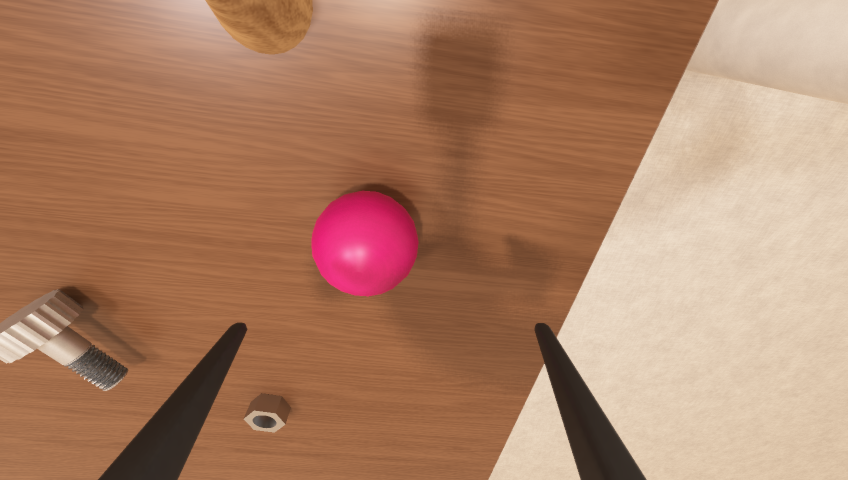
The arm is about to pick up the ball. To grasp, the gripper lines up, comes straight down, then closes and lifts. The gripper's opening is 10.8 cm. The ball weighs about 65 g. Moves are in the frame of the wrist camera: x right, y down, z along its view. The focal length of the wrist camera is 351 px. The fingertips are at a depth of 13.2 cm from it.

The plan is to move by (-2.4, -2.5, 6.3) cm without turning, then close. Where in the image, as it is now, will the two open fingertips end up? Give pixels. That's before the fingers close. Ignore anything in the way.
(260, 252) and (456, 253)

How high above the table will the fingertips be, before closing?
3.7 cm

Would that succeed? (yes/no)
yes

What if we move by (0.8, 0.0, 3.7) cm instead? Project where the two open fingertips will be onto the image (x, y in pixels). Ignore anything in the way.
(302, 307) and (527, 308)

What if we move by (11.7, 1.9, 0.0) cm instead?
(560, 378) and (844, 377)
